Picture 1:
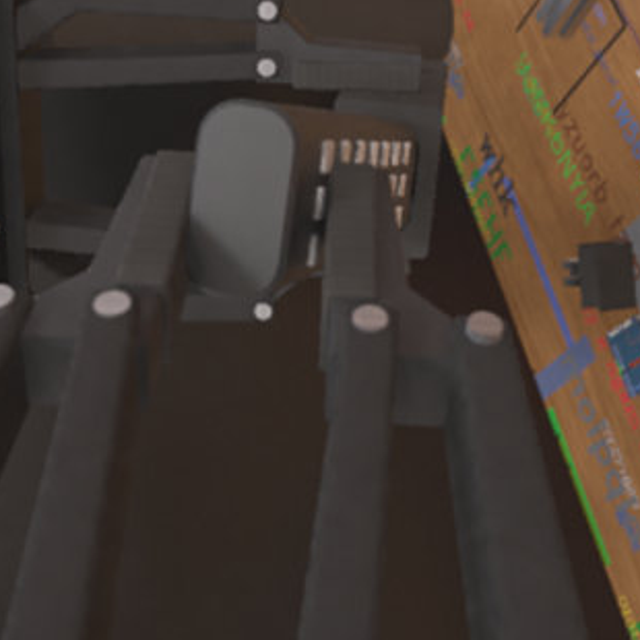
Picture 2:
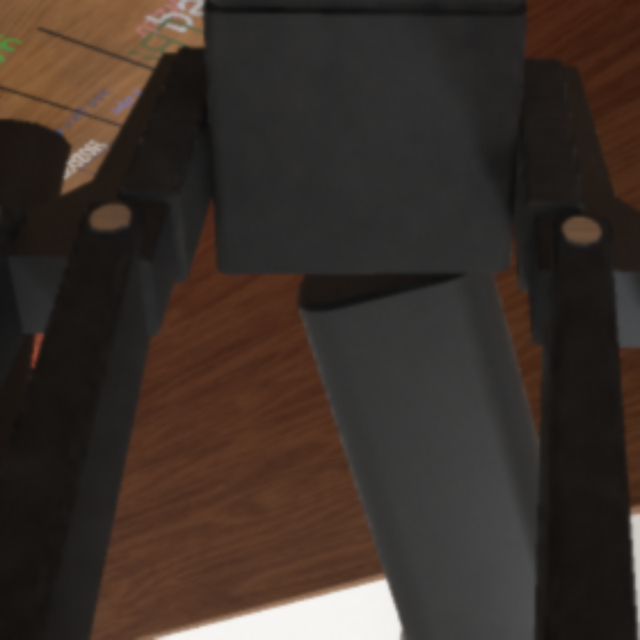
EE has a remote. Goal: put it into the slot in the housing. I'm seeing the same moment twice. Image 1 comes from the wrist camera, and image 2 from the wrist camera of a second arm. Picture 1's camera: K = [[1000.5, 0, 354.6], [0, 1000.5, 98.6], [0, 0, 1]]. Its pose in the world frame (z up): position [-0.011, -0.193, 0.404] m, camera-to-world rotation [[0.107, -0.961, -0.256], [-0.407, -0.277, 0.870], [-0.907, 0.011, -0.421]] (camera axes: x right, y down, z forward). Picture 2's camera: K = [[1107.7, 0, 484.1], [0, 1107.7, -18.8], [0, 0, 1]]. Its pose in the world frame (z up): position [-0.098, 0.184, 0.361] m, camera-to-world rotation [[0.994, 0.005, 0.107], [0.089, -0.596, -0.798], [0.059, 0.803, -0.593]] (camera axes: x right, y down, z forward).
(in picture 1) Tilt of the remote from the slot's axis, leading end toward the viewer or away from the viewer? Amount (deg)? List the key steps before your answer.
Leading end at (380, 177)
50 mm back along its center line: (330, 185)
If it were straight, that would be at (357, 255)
The difference has a component of 55.2 px toward the viewer
At about 4.58 px/mm, that's 55.2 / 4.58 = 12.1 mm
Its tail end leans asin(12.1 / 50) = 14° that way, so its leading end points away from the viewer
So: Away, 14°

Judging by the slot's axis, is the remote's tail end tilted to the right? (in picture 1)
No

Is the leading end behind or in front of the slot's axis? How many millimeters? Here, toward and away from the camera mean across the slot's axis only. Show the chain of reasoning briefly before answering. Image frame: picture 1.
Picture 1: leading end at (380, 177), slot at (381, 179)
Picture 2: leading end at (390, 263), slot at (367, 216)
Let g be the gap along the axis, d the offset away from picture 1's camera, and s the offset to the right in picture 1
s ≈ -0.5 mm
In picture 1 it looks -0.4 mm out along the axis: 0.33 g + 0.94 d = -0.4
In picture 2 it looks 7.2 mm out along the axis: 0.82 g + 0.09 d - 0.56 s = 7.2
Solving: g = 8.8 mm, d = -3.5 mm
So: In front, 3.5 mm

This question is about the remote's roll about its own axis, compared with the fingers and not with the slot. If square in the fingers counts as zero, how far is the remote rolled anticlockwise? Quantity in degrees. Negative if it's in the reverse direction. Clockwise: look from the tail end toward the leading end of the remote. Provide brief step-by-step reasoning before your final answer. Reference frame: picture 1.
Across its leading end, its midline runs from (372, 233) to (387, 121)
Square in the fingers, that would run from (376, 233) to (383, 121)
So it's rolled about 4° clockwise
So: -4

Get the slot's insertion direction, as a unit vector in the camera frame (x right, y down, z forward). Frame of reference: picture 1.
[0.12, -0.24, 0.96]

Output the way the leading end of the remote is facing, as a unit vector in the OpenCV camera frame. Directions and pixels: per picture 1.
[0.23, 0.04, 0.97]

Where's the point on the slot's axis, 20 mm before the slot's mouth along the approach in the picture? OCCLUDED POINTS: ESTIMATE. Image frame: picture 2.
(366, 322)

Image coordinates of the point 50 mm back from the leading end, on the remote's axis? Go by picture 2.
(466, 523)

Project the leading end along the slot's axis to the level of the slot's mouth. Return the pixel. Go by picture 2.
(390, 215)

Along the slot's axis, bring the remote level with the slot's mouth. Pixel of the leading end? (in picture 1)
(383, 166)
